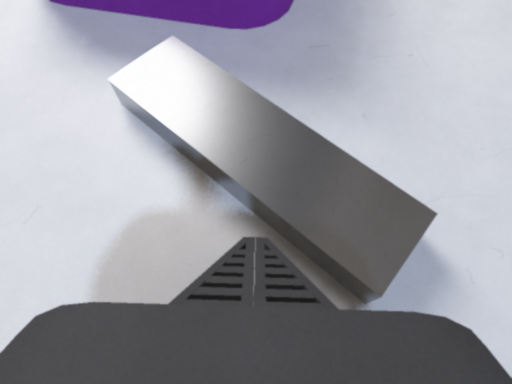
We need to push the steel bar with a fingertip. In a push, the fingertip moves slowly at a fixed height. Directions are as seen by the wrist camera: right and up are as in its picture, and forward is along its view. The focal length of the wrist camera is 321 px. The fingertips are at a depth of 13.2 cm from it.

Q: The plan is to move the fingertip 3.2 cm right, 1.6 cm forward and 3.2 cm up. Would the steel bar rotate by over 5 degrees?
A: Yes
